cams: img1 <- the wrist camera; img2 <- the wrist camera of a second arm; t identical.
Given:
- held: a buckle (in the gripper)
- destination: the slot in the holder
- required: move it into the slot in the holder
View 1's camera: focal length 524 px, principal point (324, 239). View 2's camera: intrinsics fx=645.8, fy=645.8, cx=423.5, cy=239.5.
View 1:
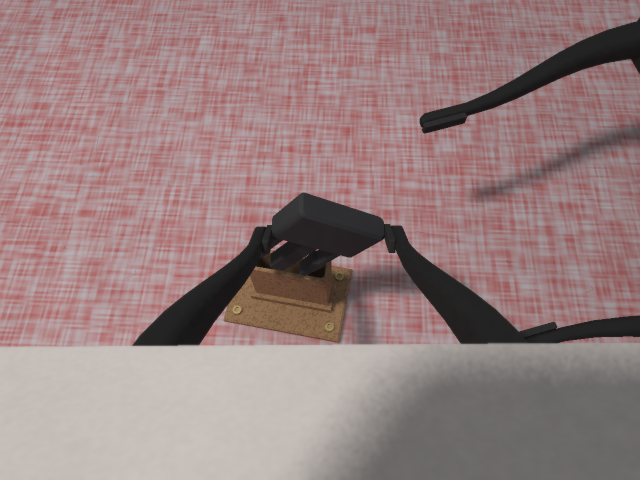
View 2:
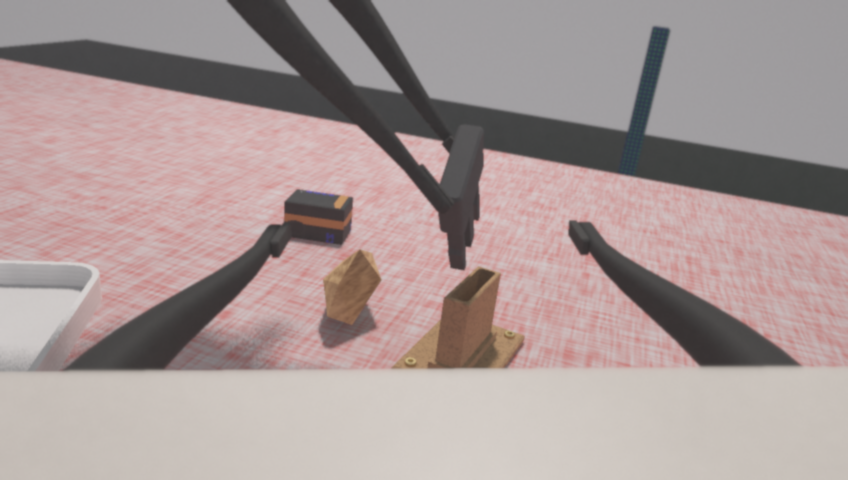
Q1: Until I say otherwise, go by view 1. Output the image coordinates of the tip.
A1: (276, 262)

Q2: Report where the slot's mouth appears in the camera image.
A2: (289, 264)

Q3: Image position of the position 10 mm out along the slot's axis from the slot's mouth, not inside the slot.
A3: (287, 253)

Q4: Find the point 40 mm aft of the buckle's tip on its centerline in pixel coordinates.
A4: (333, 223)

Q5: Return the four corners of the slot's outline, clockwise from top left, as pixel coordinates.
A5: (255, 250), (327, 262), (323, 278), (251, 265)

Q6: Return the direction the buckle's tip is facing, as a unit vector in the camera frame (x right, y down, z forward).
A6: [-0.54, 0.35, 0.76]

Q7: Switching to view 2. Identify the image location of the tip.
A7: (465, 241)

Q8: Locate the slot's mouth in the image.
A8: (473, 284)

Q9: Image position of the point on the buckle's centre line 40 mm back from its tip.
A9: (461, 173)

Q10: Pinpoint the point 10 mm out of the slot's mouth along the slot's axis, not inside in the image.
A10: (477, 260)

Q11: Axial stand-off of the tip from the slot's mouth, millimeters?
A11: 15.5 mm

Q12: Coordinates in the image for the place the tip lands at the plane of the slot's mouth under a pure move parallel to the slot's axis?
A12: (460, 276)

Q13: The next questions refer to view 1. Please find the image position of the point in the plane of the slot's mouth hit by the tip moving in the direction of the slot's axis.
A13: (280, 277)

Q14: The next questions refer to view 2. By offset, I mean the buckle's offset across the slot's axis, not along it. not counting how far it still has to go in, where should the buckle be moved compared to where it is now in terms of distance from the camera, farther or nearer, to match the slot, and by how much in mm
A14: nearer, 4.5 mm

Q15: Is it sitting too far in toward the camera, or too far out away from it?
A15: Too far out away from it

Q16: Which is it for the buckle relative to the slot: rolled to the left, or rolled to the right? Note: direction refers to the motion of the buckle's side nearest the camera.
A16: right

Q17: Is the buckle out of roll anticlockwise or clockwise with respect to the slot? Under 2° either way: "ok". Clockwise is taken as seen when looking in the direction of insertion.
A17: anticlockwise

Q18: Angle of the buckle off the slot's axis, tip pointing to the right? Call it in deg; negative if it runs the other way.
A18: 6

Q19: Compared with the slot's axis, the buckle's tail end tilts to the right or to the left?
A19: left

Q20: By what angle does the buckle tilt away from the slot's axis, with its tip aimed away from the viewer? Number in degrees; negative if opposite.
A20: 33

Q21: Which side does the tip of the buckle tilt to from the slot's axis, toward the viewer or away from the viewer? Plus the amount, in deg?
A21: away, 33°

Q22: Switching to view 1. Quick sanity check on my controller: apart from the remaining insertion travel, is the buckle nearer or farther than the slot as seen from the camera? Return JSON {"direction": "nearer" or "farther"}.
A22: {"direction": "nearer"}
